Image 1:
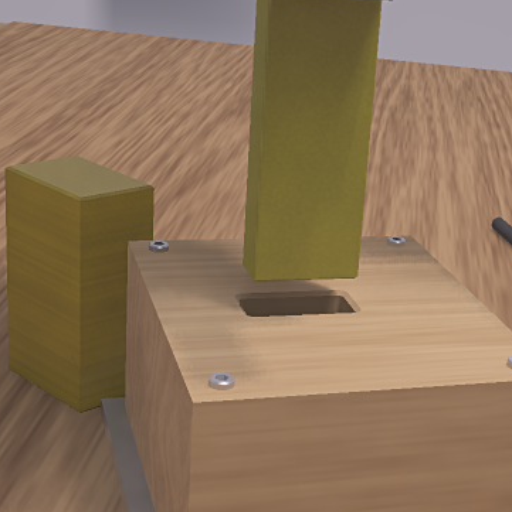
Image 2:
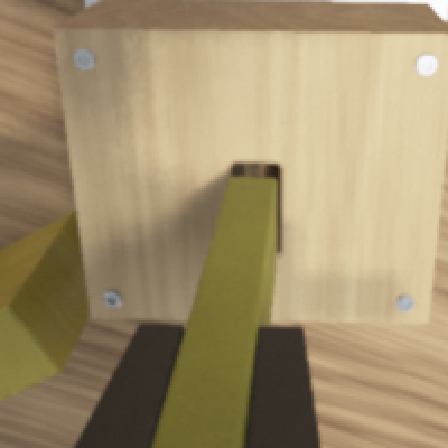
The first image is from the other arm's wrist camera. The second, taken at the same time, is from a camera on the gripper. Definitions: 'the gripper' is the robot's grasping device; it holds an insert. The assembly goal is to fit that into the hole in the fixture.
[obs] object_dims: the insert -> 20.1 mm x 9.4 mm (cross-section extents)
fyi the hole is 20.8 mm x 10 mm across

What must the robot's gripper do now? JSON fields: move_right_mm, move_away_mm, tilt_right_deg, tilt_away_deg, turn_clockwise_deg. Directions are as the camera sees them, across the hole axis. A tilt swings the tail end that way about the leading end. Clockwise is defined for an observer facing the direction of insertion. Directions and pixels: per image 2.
{"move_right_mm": 0.2, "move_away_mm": 0.0, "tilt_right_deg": 1, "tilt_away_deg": 0, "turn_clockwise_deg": 0}
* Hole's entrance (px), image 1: (297, 303)
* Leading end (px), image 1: (300, 271)
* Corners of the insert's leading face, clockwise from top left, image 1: (241, 264), (344, 262), (358, 278), (252, 282)
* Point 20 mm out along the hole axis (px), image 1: (305, 201)
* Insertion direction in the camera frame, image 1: [-0.10, 0.93, 0.35]
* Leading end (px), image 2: (253, 224)
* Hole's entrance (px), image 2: (256, 211)
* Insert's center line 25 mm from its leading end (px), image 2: (242, 286)
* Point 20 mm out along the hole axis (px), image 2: (249, 256)
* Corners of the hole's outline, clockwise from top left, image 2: (230, 163), (280, 164), (280, 256), (233, 255)
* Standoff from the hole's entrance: 6 mm
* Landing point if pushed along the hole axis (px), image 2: (255, 211)
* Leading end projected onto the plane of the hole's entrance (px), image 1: (297, 302)
